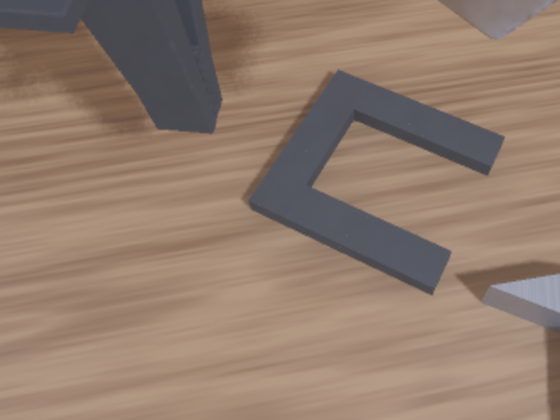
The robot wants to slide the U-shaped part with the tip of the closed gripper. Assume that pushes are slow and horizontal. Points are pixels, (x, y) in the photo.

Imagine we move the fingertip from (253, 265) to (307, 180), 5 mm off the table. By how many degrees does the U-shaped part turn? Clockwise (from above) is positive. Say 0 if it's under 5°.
13
